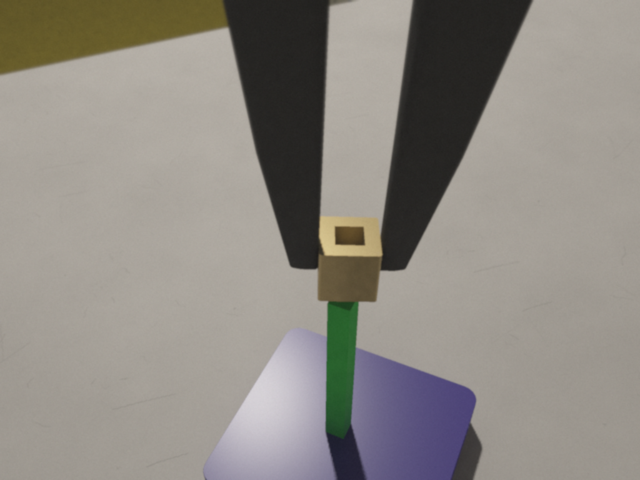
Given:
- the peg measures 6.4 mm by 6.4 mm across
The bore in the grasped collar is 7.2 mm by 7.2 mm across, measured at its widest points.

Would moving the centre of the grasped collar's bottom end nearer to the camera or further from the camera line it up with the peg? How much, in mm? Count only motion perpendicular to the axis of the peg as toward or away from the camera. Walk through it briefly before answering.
Bottom at [346, 281], peg at [343, 298]
Gap along the axis ≈ 6.7 mm
Pushed straight on, it lands at [345, 299]
Its miss has a component of 0.6 px nearer to the camera
Scale that way ≈ 2.85 px/mm
Offset = 0.6 / 2.85 = 0.2 mm
Answer: 0.2 mm further
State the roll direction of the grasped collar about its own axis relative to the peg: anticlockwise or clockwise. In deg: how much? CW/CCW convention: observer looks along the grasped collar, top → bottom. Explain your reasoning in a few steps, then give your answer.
Across its bottom, its midline runs from [317, 281] to [375, 282]
Matched to the peg, that would run from [320, 273] to [373, 290]
So it's rolled about 24° anticlockwise
Answer: 24° anticlockwise
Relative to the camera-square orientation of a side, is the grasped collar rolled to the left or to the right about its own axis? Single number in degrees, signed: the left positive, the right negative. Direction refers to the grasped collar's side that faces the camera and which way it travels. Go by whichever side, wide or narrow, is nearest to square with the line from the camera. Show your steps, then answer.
Across its bottom, its midline runs from [317, 281] to [375, 282]
Square to the camera, that would run from [317, 279] to [375, 284]
So it's rolled about 5° to the right
Answer: -5
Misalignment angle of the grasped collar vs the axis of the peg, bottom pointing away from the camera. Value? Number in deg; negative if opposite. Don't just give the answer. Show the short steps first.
If it were straight, the grasped collar would be seen about 43° from end-on
It's seen about 47° from end-on
Its top leans 47 - 43 = 4° further from the camera, so its bottom points nearer to the camera
Answer: -4
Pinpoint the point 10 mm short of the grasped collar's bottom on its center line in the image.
[348, 252]
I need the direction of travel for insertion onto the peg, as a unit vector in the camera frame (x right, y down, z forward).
[0.00, 0.73, 0.69]
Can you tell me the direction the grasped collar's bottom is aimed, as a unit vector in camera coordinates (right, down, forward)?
[-0.03, 0.77, 0.64]
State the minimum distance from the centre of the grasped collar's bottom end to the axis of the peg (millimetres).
0.6
